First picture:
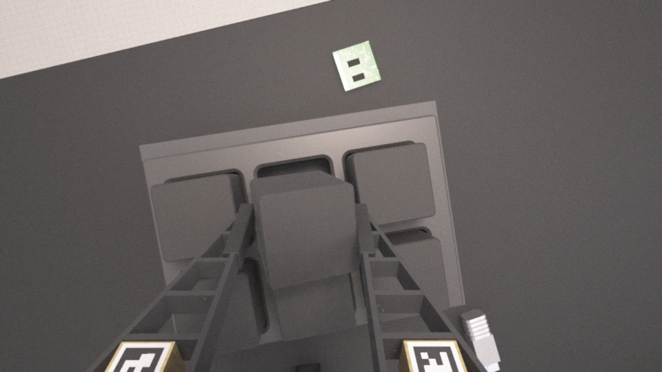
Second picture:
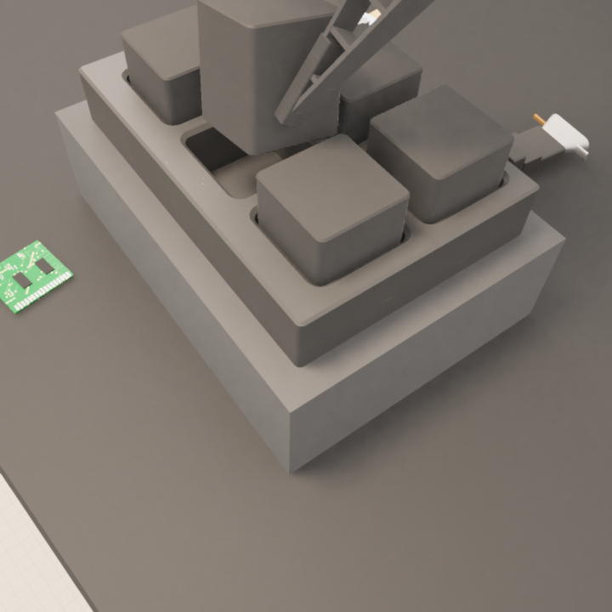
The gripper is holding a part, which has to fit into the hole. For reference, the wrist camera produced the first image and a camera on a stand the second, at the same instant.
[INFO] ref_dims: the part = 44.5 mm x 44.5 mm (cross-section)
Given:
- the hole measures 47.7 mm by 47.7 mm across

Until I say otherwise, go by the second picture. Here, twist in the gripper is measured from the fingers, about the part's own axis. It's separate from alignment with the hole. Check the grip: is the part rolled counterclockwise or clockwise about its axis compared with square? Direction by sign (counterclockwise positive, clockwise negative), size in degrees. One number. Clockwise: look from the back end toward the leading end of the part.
5
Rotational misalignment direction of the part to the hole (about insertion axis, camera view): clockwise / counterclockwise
clockwise
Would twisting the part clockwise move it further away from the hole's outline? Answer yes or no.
Yes
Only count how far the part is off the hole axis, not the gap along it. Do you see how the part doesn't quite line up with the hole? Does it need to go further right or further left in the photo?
It needs to go further left.
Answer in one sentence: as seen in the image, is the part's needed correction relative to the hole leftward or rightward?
Its needed correction is leftward.
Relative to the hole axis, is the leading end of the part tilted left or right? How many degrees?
2° left
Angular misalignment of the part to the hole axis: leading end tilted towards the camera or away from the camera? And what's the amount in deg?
16° towards
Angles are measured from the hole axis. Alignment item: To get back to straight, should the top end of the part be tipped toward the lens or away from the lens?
The top end should be tipped 16° toward the lens.
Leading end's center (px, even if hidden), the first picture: (291, 210)
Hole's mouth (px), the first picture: (298, 198)
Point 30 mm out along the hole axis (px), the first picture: (296, 202)
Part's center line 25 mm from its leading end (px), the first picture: (299, 221)
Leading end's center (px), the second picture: (269, 126)
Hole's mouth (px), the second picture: (253, 146)
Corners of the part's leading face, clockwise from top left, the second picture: (202, 118), (284, 100), (337, 134), (251, 156)
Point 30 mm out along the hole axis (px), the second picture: (250, 91)
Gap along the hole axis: 12.2 mm
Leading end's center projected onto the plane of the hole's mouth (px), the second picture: (269, 147)
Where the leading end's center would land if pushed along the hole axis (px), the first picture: (292, 208)
